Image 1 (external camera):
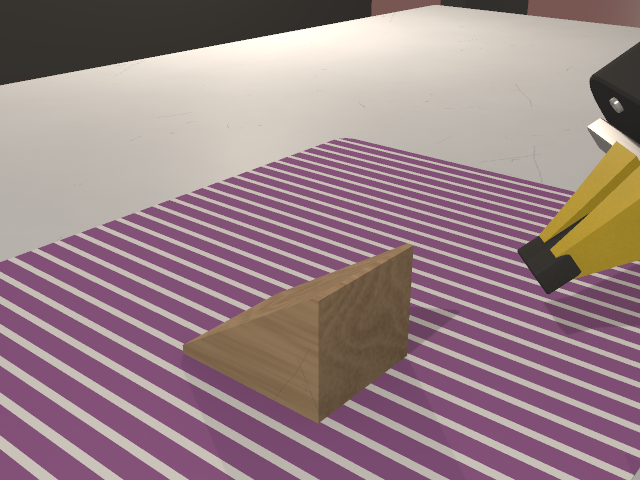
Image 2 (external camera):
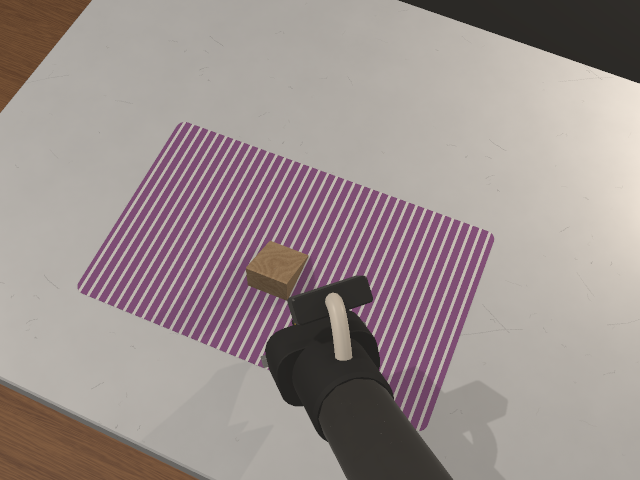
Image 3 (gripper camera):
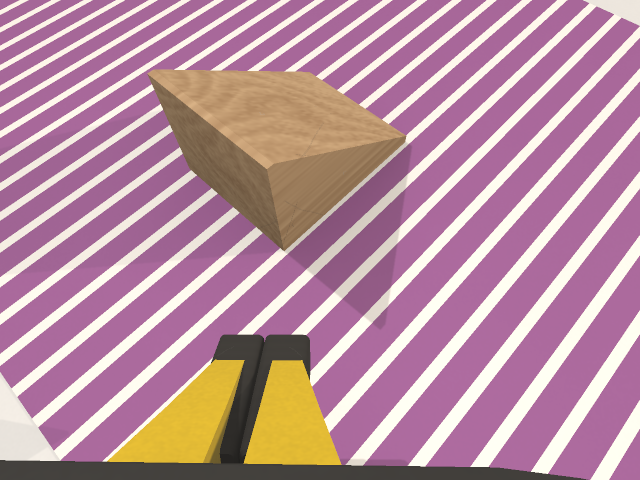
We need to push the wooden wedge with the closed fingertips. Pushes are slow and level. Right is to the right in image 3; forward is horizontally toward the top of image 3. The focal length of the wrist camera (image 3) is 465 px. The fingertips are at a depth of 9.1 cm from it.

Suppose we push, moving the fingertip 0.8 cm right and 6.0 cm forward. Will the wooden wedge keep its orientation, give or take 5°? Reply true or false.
false

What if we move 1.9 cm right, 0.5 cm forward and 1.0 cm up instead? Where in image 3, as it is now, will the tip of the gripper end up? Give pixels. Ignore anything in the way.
[366, 311]

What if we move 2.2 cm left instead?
[156, 353]

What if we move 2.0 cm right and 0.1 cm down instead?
[366, 353]
